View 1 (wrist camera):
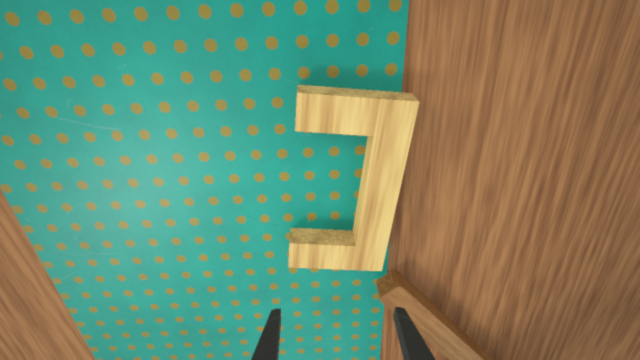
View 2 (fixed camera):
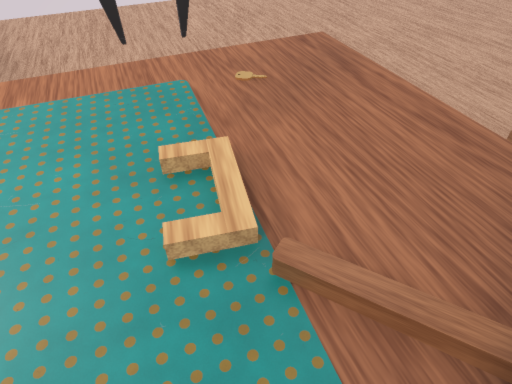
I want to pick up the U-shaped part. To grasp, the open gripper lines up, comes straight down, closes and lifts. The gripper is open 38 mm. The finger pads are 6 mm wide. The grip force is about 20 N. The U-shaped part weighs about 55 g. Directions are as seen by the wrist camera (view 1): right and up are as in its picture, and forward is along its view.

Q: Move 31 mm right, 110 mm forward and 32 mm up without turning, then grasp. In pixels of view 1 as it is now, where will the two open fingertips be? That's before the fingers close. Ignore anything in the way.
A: [347, 199] and [405, 199]

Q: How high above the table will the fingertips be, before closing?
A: 21 mm

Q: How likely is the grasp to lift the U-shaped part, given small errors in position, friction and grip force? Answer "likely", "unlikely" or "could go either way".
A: unlikely

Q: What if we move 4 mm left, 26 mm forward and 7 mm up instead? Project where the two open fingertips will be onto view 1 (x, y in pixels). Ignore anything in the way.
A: [278, 273] and [371, 272]

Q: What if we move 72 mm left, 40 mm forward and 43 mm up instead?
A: [129, 182] and [215, 182]
